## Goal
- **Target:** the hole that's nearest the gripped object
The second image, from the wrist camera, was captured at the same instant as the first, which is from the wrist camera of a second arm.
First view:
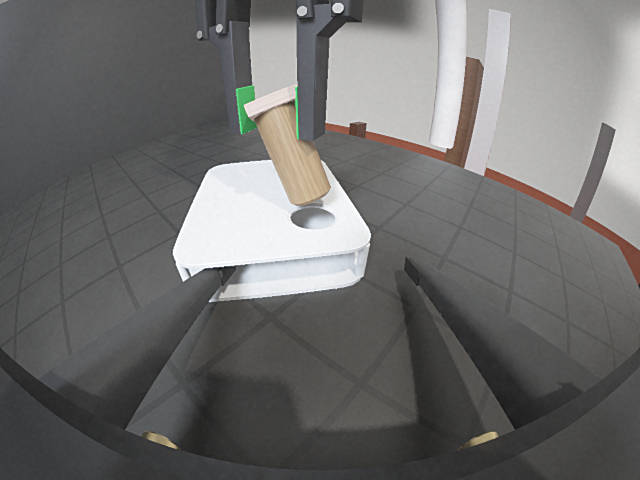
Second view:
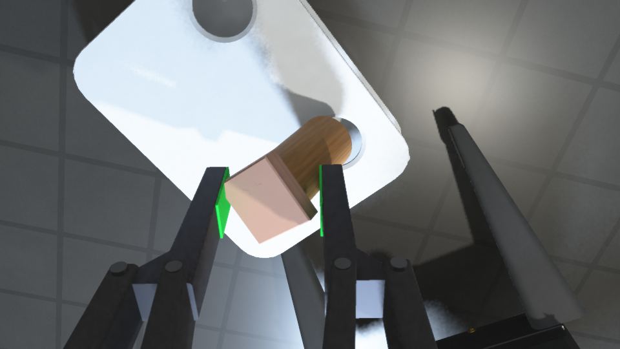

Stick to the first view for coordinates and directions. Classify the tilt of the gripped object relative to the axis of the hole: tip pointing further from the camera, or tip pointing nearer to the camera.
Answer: nearer

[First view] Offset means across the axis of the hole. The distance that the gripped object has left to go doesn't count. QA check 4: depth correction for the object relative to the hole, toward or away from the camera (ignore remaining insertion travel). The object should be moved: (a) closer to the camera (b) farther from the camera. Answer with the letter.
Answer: a

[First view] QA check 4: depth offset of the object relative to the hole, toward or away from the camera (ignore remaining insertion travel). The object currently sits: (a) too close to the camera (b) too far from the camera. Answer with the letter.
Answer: b

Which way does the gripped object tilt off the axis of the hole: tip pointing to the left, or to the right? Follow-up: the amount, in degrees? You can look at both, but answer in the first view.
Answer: 23° right

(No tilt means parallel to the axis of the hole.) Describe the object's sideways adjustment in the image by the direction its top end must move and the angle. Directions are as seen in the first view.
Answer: Right, 23°
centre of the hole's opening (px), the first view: (312, 215)
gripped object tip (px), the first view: (311, 197)
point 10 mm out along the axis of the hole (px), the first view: (313, 198)
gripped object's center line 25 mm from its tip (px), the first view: (294, 155)
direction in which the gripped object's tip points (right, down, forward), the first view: [0.35, 0.84, 0.41]
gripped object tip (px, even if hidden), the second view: (328, 140)
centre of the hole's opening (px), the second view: (335, 143)
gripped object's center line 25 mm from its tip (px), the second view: (303, 163)
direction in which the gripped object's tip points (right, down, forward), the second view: [0.42, -0.43, 0.80]
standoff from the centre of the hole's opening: 7.6 mm
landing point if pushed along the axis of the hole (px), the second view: (327, 133)
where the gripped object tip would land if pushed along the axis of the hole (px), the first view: (311, 209)
